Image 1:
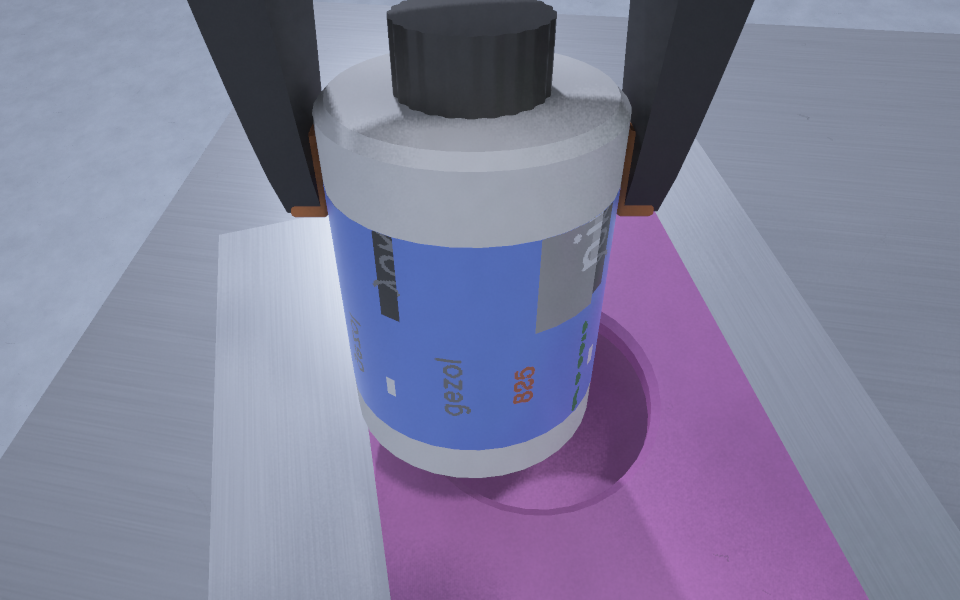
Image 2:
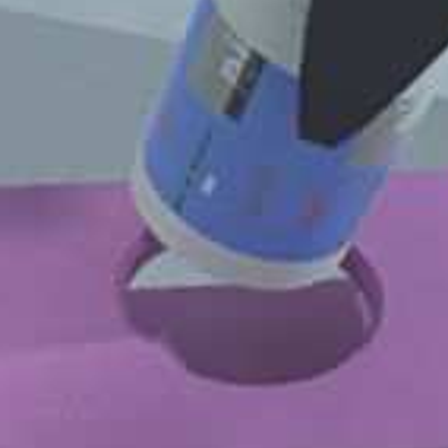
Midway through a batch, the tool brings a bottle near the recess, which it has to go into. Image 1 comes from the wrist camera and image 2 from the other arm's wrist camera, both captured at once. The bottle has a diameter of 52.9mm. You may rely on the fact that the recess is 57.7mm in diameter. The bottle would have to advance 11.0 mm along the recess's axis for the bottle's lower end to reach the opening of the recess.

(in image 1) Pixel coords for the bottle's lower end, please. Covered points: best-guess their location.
[473, 388]
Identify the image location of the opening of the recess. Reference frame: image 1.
[535, 391]
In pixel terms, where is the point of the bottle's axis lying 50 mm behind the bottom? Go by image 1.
[472, 202]
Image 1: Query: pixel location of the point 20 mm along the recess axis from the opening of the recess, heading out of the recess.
[536, 350]
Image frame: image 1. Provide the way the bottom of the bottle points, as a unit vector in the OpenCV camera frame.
[0.00, 0.79, 0.61]
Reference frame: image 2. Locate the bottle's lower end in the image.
[237, 209]
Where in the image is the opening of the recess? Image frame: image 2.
[249, 289]
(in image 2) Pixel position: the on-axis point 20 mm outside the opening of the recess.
[256, 220]
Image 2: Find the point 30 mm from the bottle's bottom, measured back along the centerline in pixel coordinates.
[283, 112]
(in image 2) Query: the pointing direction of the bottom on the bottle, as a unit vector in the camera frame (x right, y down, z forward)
[-0.34, 0.69, 0.64]
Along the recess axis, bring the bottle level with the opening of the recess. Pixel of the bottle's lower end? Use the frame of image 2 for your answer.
[234, 246]
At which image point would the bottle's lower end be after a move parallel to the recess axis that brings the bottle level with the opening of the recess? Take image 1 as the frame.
[476, 409]
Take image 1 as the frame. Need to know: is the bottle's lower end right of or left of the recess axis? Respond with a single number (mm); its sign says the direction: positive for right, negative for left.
-15.0
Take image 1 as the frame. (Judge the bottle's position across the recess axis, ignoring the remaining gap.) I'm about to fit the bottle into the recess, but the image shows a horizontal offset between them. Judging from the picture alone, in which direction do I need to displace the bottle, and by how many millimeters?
Right, 15.0 mm.
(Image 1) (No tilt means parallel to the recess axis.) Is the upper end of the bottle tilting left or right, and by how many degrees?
Right, 3.5 degrees
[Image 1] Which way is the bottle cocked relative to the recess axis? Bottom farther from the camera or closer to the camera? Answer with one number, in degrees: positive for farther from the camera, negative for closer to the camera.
-15.7
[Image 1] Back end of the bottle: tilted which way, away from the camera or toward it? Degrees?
Away from the camera, 15.7°
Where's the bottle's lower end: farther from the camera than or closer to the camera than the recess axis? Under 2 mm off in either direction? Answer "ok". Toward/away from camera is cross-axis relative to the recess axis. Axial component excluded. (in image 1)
Closer
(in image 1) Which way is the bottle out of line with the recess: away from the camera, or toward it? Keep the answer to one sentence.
It is out of line toward the camera.
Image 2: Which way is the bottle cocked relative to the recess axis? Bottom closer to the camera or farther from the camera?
Farther
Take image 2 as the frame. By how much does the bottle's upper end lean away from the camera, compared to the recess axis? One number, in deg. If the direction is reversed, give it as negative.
-3.4
